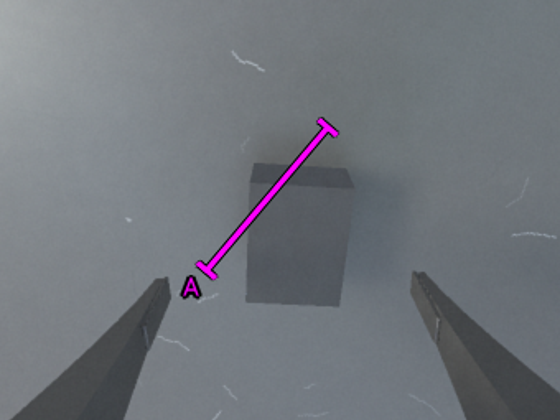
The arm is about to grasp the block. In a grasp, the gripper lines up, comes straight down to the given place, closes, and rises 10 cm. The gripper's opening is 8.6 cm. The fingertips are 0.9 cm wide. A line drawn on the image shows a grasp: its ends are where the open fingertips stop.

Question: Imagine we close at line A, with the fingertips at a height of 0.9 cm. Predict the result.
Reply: It slips out as the fingers close.
